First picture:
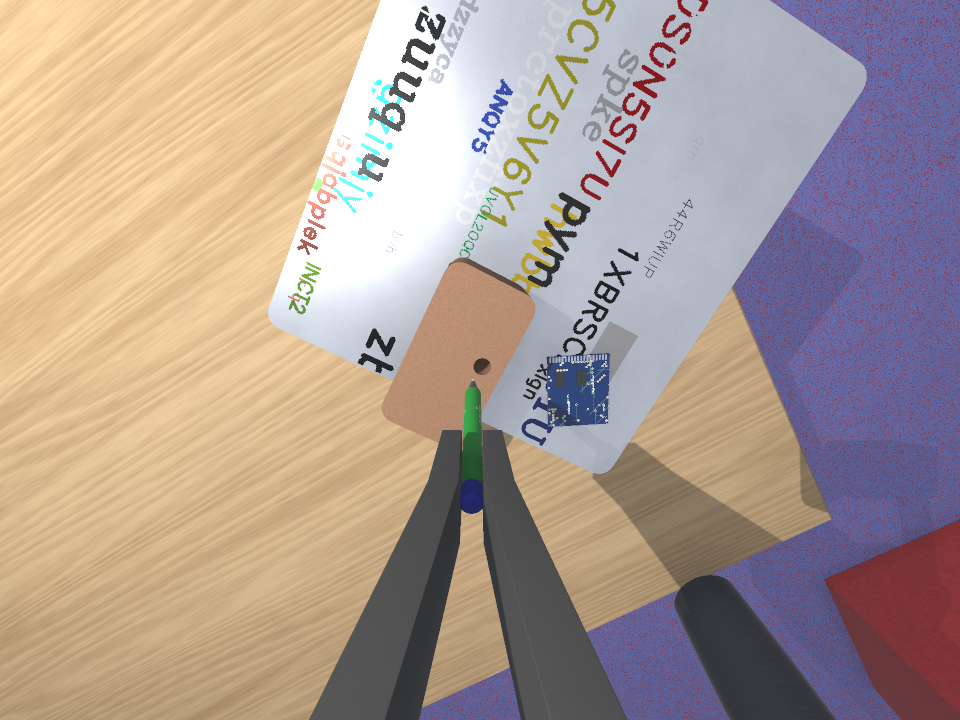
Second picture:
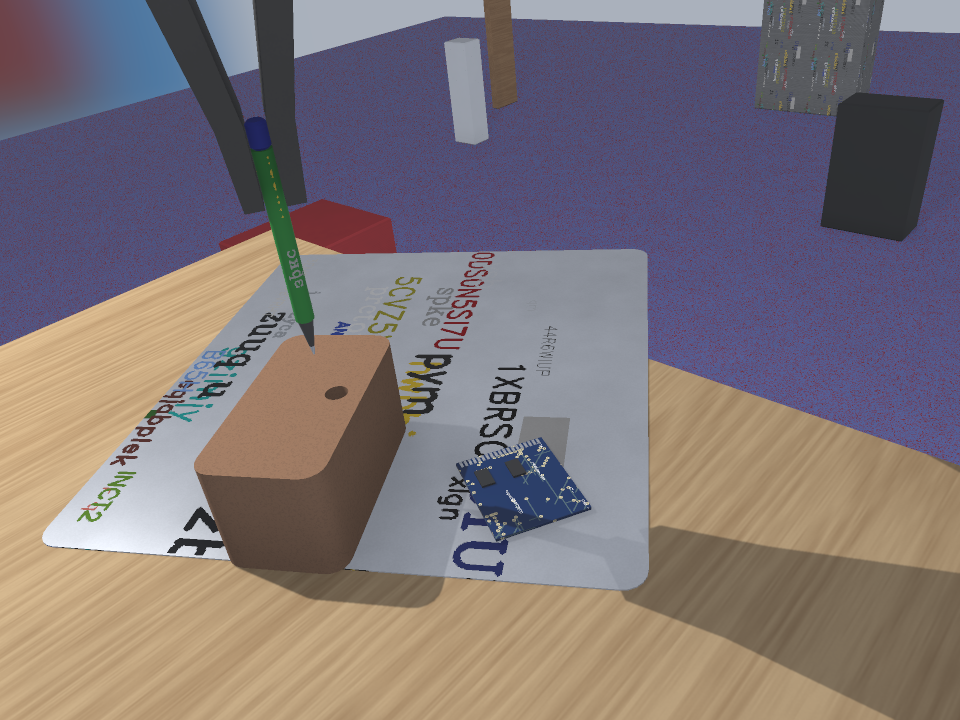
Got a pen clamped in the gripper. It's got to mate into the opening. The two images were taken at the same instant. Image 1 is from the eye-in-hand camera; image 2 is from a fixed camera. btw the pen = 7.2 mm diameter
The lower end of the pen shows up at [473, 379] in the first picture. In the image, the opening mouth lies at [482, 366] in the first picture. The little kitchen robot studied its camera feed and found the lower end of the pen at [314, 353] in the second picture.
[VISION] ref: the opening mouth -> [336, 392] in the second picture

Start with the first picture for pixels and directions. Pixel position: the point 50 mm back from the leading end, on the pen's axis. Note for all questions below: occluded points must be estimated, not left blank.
[472, 432]
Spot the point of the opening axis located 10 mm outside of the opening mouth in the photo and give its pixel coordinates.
[482, 372]
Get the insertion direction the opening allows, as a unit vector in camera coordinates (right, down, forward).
[-0.01, -0.29, 0.96]
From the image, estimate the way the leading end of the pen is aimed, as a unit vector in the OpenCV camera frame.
[-0.01, -0.37, 0.93]
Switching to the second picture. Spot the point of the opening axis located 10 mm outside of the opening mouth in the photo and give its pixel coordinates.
[331, 372]
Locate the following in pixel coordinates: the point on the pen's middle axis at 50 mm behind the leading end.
[284, 238]
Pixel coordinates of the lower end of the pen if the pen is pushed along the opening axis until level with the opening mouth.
[324, 396]
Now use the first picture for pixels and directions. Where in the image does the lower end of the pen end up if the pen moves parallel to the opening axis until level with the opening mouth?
[473, 367]
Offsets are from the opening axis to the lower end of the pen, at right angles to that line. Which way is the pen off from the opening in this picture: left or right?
left
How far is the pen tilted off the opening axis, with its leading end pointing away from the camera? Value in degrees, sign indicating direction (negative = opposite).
-4.8
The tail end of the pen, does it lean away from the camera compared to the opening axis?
yes
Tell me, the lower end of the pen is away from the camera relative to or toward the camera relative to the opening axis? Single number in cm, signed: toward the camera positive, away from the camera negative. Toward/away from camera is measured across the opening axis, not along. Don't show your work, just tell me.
-0.02
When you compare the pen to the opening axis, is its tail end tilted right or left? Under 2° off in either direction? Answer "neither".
neither
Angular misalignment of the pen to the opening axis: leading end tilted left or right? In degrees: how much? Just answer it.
left, 0.1°
